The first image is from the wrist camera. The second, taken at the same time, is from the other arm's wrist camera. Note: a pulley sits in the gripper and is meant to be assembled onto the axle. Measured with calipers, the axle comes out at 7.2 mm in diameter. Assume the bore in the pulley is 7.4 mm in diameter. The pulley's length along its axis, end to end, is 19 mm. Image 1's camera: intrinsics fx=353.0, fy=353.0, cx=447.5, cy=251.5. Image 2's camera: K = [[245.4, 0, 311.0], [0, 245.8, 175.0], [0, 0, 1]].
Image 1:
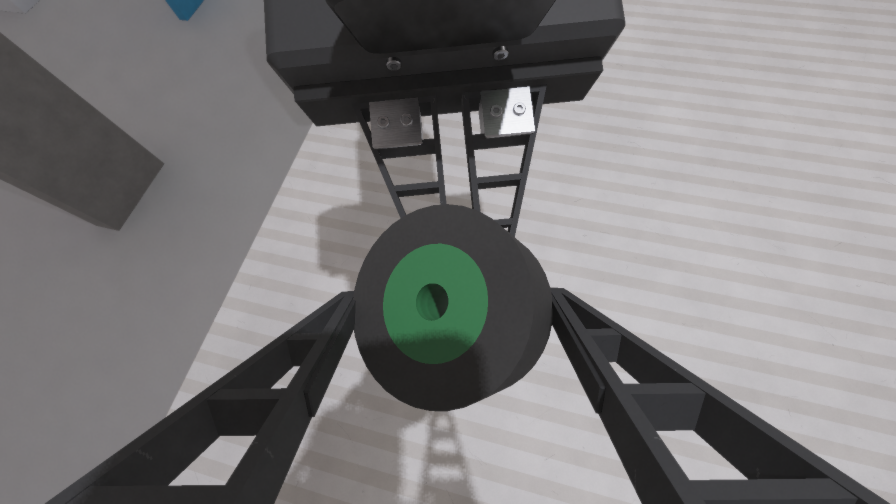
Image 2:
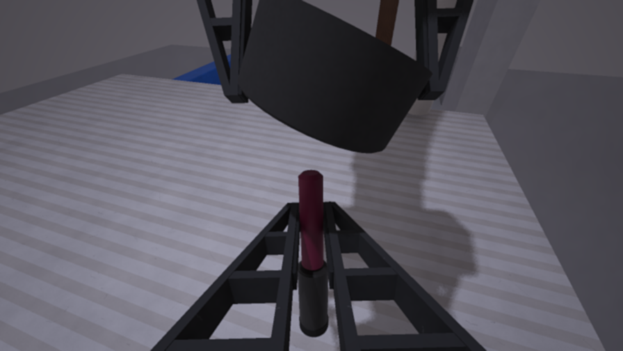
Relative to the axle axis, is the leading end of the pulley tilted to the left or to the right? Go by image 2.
Left
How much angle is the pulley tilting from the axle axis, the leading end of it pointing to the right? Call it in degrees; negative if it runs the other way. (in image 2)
-25
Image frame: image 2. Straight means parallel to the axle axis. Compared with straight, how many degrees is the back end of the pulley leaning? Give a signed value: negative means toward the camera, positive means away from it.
-10°
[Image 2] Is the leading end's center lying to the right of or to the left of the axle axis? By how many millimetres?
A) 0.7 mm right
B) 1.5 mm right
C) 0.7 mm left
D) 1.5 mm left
B
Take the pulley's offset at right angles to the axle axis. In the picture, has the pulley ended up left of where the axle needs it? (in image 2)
No
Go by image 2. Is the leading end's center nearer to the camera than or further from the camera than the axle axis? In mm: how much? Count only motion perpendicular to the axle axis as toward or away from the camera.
0.5 mm further
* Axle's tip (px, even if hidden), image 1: (471, 301)
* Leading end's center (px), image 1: (469, 307)
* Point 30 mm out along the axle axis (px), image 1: (479, 309)
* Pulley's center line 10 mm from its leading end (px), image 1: (452, 304)
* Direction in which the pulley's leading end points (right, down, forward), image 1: [0.44, 0.20, 0.88]
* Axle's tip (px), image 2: (310, 172)
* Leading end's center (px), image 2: (314, 111)
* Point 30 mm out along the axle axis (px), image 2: (308, 55)
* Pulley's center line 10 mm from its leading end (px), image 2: (331, 74)
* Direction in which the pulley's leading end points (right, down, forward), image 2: [-0.40, 0.79, 0.46]
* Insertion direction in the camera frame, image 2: [0.02, 0.94, 0.34]
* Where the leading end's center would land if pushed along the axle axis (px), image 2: (315, 171)
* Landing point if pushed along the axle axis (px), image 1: (466, 303)
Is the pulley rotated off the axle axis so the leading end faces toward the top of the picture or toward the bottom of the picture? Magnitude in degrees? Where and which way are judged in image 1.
7° down
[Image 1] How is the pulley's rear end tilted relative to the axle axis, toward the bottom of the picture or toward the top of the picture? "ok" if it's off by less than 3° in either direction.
Up
